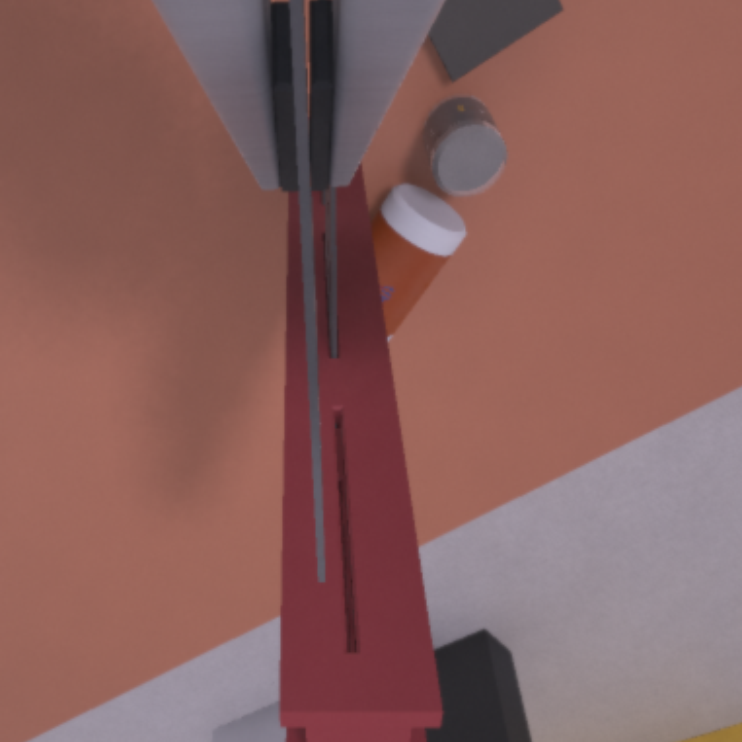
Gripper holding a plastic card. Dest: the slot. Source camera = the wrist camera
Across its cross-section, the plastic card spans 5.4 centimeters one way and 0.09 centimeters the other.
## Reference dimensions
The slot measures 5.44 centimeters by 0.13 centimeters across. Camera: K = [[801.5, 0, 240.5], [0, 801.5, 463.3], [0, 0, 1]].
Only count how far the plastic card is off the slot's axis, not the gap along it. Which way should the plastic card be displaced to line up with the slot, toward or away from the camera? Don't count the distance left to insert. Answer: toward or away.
away
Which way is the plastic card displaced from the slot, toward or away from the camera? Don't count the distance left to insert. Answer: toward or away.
toward
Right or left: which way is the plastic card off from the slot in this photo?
It's off to the left.
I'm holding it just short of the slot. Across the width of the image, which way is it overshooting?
To the left.
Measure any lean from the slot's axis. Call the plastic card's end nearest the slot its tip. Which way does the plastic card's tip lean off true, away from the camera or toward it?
Away
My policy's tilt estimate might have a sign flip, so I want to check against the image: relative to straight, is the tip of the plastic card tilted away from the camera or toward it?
The tip is tilted away from the camera.
